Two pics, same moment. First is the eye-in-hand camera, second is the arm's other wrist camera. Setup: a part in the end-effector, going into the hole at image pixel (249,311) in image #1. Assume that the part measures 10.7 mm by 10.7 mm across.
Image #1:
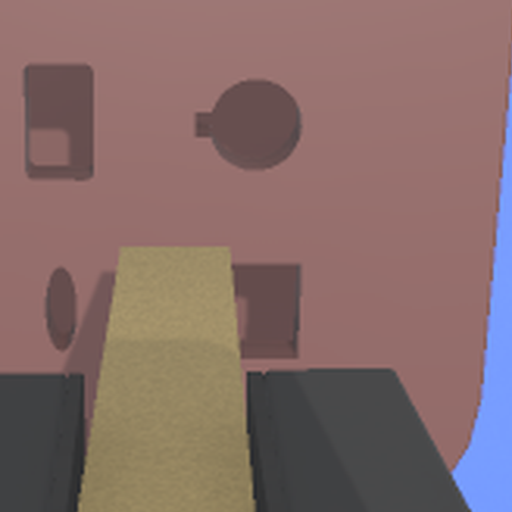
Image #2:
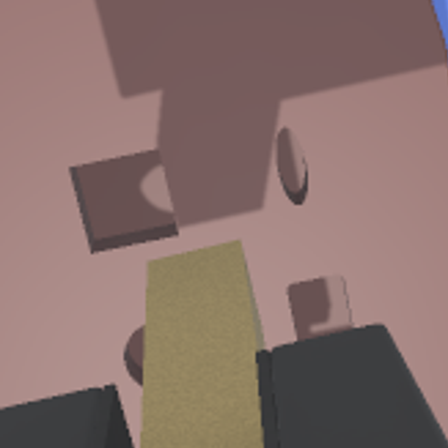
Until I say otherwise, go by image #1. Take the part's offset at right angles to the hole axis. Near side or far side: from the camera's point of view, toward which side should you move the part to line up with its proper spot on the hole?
Far side

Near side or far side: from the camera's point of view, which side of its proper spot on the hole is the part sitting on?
Near side

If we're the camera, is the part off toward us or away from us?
toward us

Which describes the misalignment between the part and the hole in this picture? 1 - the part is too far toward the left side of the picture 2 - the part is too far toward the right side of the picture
1

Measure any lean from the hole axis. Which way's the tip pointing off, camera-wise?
Away from the camera.

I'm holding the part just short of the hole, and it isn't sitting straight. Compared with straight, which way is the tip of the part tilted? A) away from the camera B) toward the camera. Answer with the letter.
A

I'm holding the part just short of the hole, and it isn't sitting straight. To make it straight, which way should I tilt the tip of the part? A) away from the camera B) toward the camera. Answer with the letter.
B
